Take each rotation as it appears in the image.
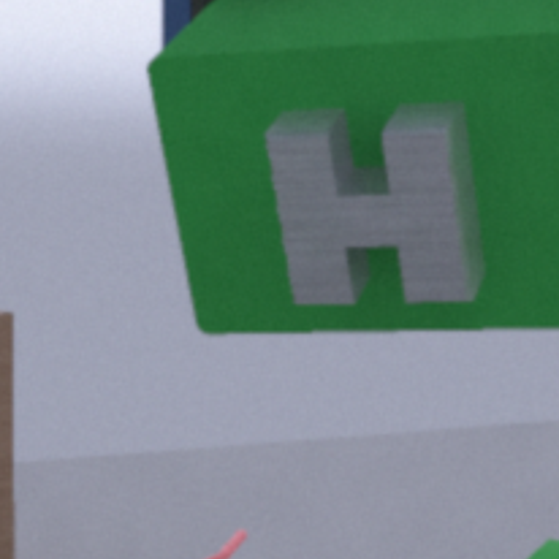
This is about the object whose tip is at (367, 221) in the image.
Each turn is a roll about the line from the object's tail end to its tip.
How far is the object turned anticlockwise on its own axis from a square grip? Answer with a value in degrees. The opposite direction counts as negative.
10
